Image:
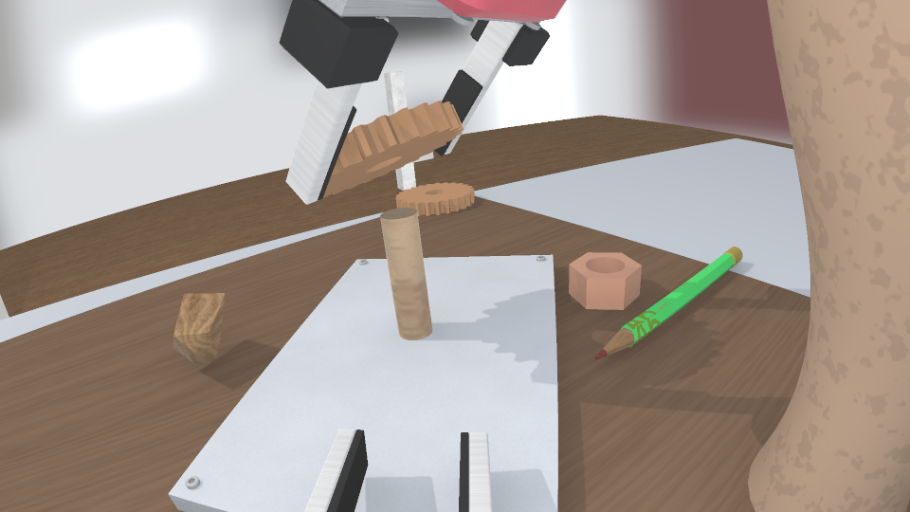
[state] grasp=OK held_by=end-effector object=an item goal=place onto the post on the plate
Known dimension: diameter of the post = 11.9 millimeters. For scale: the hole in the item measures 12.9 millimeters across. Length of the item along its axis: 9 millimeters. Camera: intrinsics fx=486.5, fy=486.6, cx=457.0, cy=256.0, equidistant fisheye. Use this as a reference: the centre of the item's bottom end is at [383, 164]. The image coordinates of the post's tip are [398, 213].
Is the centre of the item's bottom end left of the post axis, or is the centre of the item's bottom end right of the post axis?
Left
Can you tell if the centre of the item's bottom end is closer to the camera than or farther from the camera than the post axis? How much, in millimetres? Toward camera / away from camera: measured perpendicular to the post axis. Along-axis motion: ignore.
Farther, 3 mm
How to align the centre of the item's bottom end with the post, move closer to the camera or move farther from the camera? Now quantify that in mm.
Closer, 3 mm
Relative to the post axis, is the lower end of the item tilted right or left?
Right
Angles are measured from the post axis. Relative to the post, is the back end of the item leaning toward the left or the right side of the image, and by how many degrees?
Toward the left side, 16 degrees
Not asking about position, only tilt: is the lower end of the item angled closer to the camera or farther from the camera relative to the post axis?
Closer
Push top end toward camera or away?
toward
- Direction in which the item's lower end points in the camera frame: [0.40, 0.91, 0.10]
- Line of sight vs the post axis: 74°
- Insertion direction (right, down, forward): [0.09, 0.92, 0.38]
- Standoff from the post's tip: 16 mm
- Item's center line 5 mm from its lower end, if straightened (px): [381, 149]
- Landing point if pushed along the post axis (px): [389, 212]
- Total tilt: 24°
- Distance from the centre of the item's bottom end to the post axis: 4 mm
